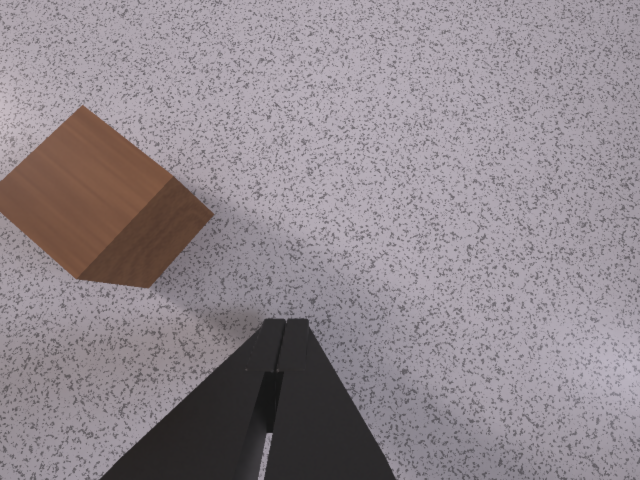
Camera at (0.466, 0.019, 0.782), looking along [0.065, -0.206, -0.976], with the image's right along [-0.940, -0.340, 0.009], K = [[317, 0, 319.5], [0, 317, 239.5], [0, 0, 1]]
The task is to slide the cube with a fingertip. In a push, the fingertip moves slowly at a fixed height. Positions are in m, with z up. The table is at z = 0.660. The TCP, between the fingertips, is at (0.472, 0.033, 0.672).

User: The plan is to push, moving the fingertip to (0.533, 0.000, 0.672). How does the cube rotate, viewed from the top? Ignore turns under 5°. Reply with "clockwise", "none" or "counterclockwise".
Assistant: counterclockwise

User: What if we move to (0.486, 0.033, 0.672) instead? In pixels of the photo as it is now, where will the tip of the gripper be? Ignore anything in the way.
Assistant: (247, 327)
